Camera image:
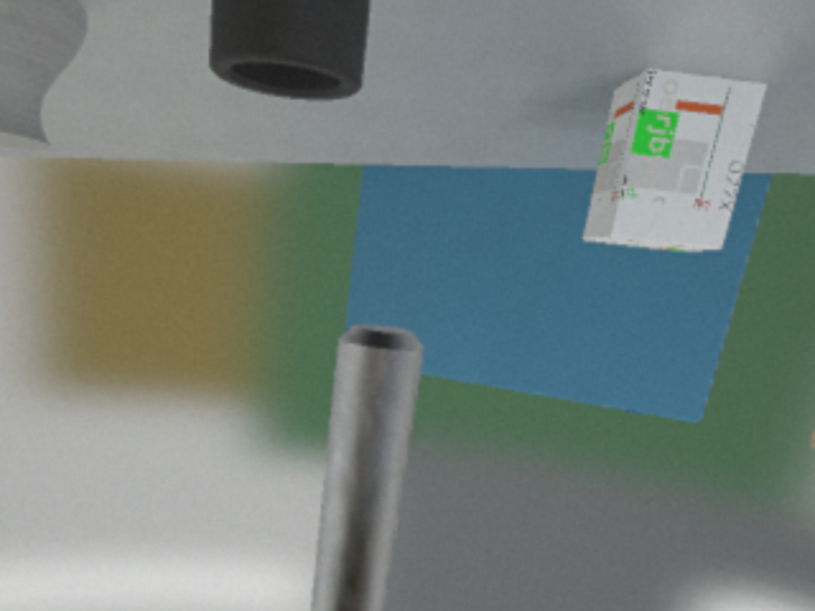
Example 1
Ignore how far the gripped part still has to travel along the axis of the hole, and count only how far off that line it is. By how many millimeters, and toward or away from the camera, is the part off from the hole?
5.1 mm toward the camera.
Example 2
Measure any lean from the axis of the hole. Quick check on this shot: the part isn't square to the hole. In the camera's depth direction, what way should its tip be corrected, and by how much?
Away from the camera, 2°
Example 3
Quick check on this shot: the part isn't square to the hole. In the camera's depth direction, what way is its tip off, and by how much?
Toward the camera, 2°
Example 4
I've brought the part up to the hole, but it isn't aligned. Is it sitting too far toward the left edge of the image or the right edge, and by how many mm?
The right edge, 16.0 mm
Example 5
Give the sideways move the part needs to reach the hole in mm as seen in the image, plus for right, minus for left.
-16.0 mm
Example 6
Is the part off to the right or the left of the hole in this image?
The right
